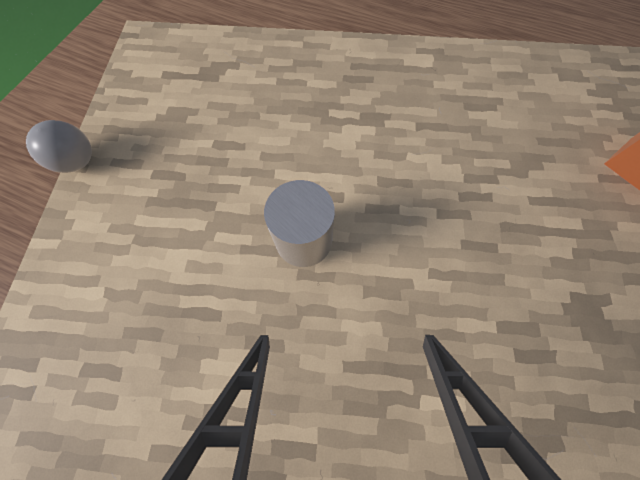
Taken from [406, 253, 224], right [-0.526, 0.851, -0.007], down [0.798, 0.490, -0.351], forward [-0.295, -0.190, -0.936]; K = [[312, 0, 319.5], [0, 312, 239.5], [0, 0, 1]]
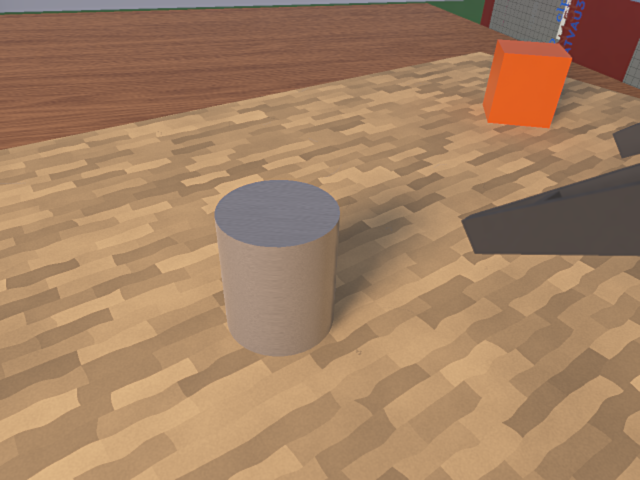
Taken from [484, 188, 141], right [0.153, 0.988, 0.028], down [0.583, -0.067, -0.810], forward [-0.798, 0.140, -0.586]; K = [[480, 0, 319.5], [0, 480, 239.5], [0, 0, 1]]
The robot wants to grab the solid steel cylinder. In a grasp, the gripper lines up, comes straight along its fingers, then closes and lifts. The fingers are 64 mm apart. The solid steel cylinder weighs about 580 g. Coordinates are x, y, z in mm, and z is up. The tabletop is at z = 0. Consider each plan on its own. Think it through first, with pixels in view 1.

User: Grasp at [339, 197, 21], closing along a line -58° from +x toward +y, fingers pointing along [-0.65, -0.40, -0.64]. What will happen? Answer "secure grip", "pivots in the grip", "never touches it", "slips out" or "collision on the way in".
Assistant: Open fingertips: [258, 226] and [349, 225]
Their height above the table: 21 mm
Way in: clear.
The fingers overlap it by 34 mm from their tips.
Width at the pads: 42 mm
Once gripped, the pads press on it head-on.
Weight: about 580 g
Center of mass: [301, 226]
The pads can hold that.
Answer: secure grip

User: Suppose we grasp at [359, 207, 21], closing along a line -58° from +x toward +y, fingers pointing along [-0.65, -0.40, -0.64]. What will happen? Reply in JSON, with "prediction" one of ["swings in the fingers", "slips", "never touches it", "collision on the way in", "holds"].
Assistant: Open fingertips: [253, 256] and [347, 255]
Their height above the table: 21 mm
Way in: clear.
The fingers overlap it by 6 mm from their tips.
They meet a corner or a slope.
That's too steep for friction to hold.
Answer: {"prediction": "slips"}
